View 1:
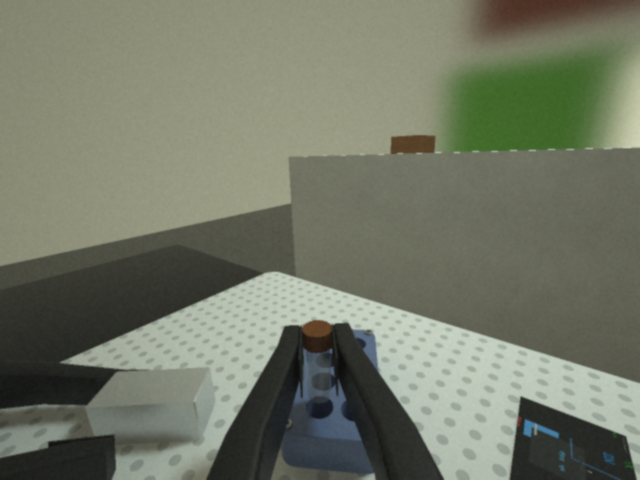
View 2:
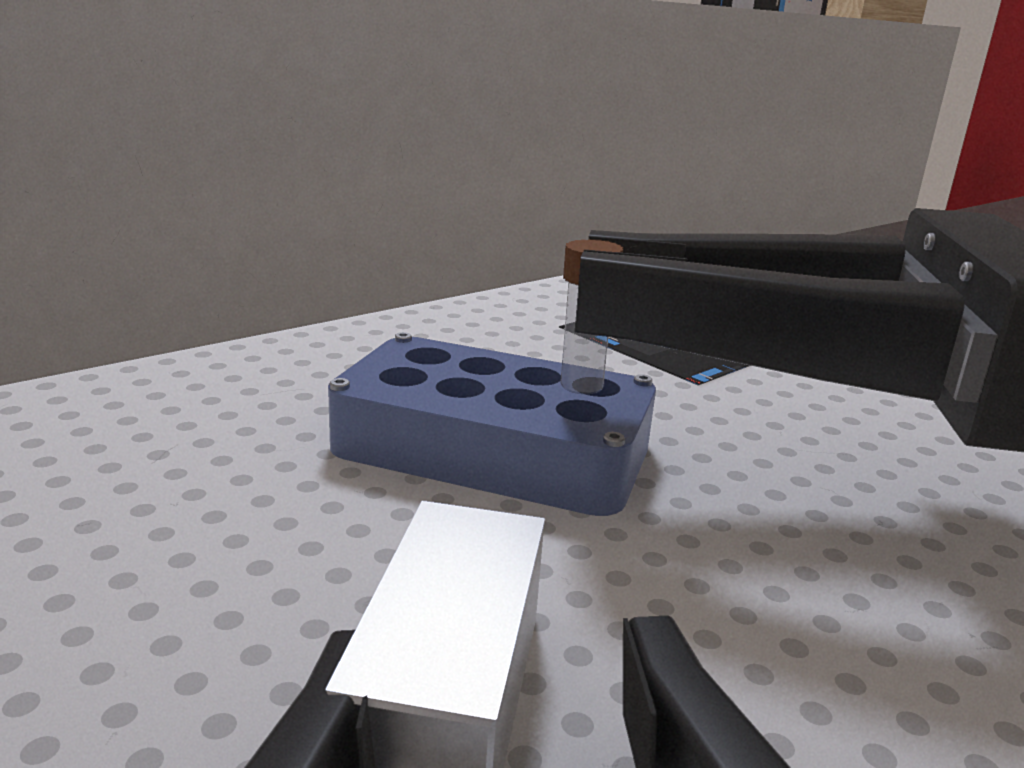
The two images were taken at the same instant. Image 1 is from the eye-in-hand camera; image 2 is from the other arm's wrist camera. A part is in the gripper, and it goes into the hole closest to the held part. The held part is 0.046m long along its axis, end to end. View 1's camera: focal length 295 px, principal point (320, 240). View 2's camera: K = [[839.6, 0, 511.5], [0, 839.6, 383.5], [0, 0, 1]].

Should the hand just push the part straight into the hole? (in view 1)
Yes. It's lined up and straight, so slide it straight in.
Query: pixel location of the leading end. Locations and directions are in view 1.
(319, 394)
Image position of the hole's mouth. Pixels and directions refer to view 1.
(319, 406)
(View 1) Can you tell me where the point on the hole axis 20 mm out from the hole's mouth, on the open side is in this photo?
(318, 380)
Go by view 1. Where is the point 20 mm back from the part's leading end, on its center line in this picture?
(318, 367)
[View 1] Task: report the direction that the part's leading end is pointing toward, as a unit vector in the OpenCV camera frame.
[0.03, 0.96, 0.28]
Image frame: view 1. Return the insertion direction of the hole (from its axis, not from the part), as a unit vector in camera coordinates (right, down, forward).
[0.04, 0.96, 0.29]
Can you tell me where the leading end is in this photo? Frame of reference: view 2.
(581, 386)
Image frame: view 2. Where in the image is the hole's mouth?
(581, 410)
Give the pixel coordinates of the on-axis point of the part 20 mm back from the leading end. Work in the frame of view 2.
(586, 328)
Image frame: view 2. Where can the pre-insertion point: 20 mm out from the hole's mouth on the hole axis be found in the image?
(587, 354)
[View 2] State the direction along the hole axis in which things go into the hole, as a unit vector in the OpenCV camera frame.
[-0.06, 0.91, 0.40]
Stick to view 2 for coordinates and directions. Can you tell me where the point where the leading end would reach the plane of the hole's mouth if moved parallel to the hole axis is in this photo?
(579, 409)
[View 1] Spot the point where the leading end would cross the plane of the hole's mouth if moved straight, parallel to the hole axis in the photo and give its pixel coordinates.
(320, 405)
